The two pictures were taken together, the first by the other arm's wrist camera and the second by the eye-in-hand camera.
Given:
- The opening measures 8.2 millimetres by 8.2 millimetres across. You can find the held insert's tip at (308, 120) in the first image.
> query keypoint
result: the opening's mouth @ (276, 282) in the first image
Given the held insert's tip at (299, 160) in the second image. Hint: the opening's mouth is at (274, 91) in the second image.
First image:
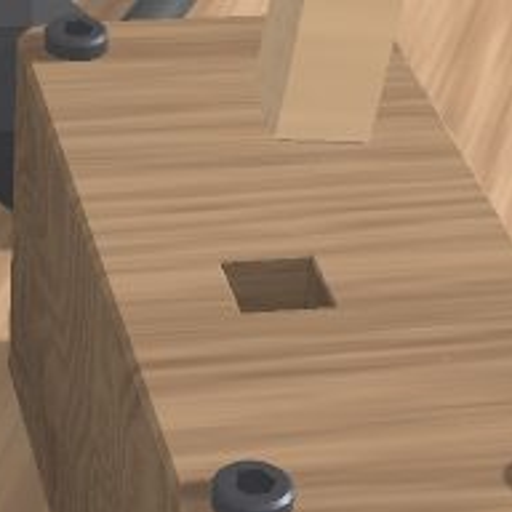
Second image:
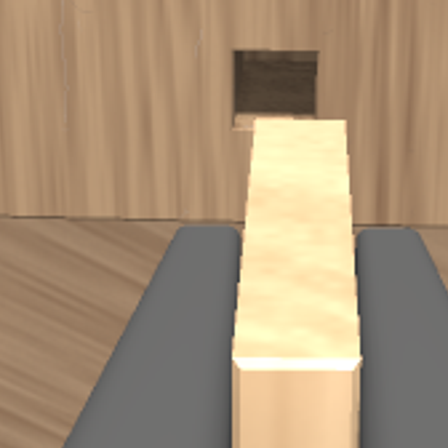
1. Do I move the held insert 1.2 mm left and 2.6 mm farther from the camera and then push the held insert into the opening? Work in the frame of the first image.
Not yet. Swing the held insert's rear end 6° left, pivoting on its tip. Then make that move, and guide it straight in.

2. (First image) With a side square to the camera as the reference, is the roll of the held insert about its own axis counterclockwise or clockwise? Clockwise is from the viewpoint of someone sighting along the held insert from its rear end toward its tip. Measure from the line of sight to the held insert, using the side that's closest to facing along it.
counterclockwise
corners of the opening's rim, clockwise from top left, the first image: (219, 260), (310, 254), (334, 305), (241, 312)
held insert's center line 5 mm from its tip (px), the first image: (320, 65)
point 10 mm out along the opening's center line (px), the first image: (287, 181)
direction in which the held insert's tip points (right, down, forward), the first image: [-0.16, 0.75, 0.64]
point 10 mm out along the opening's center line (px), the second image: (270, 130)
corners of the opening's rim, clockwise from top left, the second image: (233, 51), (317, 53), (315, 130), (233, 128)
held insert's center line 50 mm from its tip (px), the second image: (295, 413)
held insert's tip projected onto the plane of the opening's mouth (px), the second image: (303, 89)
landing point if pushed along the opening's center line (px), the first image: (288, 300)
